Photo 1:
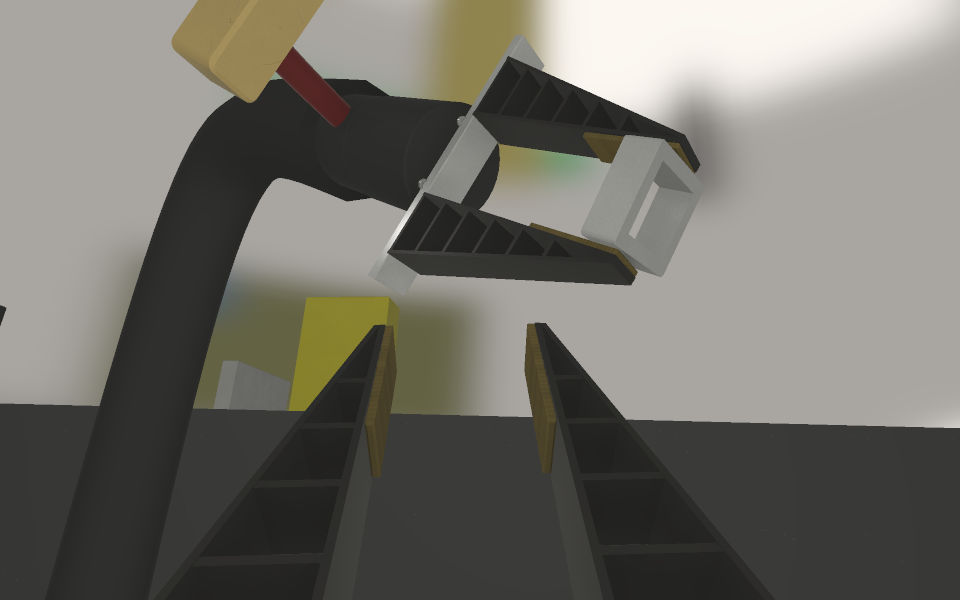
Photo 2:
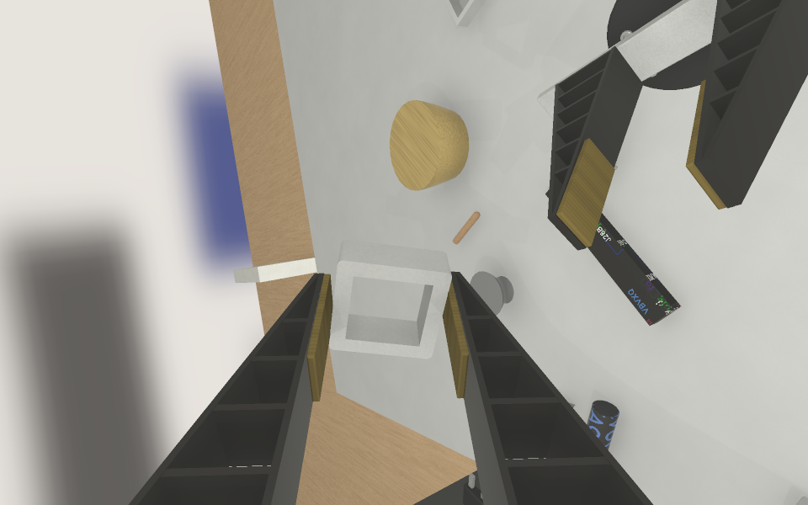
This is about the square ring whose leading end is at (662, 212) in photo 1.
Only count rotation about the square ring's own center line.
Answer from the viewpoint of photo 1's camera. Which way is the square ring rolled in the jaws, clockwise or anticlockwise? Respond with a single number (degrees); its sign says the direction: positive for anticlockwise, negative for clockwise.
8.7

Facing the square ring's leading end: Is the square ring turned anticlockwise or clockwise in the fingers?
anticlockwise

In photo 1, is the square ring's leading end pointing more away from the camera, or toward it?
toward

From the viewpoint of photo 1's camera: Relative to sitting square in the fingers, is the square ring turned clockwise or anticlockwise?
anticlockwise

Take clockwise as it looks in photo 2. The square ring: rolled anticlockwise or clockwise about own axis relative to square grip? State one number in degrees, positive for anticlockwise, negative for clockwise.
-8.7
